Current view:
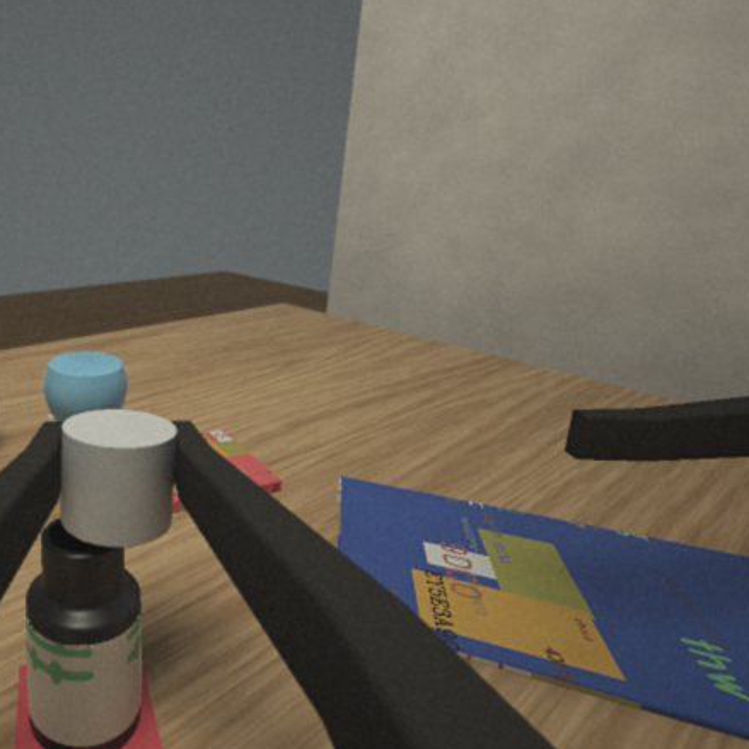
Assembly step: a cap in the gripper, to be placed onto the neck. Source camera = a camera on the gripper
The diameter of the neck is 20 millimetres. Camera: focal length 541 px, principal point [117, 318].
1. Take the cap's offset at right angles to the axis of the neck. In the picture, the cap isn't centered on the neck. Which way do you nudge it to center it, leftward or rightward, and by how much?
Leftward, 7.9 mm

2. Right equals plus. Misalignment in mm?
7.9 mm

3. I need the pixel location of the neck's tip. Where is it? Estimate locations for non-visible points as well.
[83, 532]

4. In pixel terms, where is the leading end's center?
[116, 517]

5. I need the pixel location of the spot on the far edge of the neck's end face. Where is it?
[84, 512]

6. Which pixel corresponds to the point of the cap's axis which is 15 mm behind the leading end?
[118, 456]

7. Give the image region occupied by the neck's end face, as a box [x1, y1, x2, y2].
[41, 512, 124, 556]

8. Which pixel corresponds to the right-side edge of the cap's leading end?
[171, 518]

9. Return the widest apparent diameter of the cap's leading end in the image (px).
111

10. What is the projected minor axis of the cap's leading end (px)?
55

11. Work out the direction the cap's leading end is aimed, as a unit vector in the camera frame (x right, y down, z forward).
[-0.03, 0.99, 0.13]

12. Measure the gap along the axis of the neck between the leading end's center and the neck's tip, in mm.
3.8

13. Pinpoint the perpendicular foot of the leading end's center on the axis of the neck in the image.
[82, 517]

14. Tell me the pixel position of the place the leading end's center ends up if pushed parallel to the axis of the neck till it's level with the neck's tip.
[116, 532]
